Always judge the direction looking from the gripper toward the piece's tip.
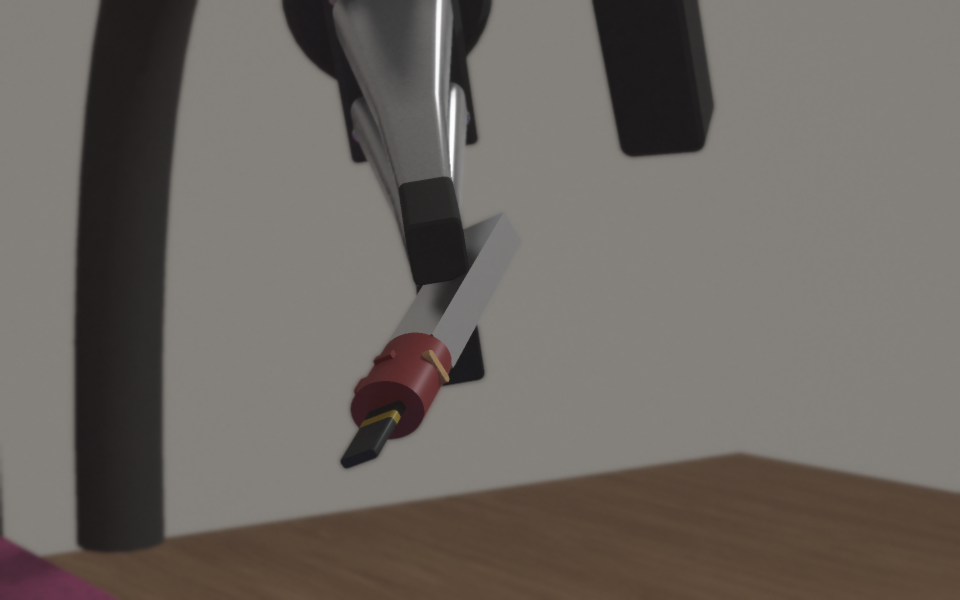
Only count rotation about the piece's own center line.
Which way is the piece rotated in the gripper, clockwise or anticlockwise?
clockwise
